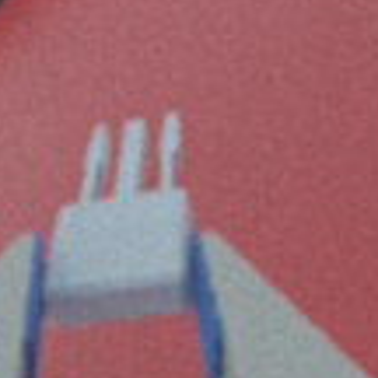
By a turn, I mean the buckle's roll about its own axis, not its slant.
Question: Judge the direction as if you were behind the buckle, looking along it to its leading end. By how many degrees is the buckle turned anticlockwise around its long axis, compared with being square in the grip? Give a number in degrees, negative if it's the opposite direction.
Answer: 14.0
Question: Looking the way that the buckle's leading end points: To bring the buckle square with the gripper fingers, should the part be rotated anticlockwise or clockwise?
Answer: clockwise
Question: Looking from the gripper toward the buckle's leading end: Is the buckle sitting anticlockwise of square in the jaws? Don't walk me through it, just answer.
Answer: yes
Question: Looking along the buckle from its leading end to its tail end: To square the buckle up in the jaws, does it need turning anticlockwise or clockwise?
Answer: anticlockwise
